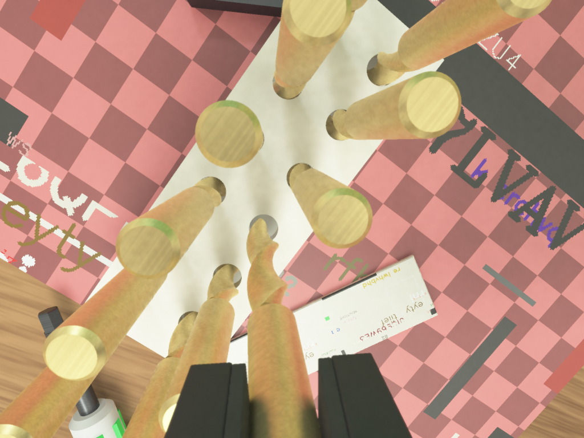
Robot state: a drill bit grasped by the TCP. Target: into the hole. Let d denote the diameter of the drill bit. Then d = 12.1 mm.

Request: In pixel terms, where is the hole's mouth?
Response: [263, 228]
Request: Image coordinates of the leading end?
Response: [261, 232]
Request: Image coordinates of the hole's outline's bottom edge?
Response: [263, 242]
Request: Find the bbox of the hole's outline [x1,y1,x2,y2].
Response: [248, 214, 278, 242]
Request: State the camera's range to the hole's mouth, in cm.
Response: 16.0 cm
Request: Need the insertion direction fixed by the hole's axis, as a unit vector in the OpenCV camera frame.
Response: [-0.07, -0.20, 0.98]
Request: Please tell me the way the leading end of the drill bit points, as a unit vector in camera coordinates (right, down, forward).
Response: [-0.12, -0.33, 0.94]
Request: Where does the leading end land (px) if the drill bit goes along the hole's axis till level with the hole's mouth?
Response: [261, 228]
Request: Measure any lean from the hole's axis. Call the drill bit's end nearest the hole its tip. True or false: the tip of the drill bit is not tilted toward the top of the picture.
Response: False
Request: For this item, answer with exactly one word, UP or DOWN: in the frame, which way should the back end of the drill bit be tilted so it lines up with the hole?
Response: UP
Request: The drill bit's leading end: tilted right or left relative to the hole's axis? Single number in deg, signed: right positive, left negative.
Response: -3
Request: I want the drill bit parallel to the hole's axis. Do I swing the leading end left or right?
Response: Right
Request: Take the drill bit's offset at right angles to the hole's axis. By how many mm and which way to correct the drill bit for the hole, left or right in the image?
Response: 1 mm right
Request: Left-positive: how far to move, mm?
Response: -1 mm
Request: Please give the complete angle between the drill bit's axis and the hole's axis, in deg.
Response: 8
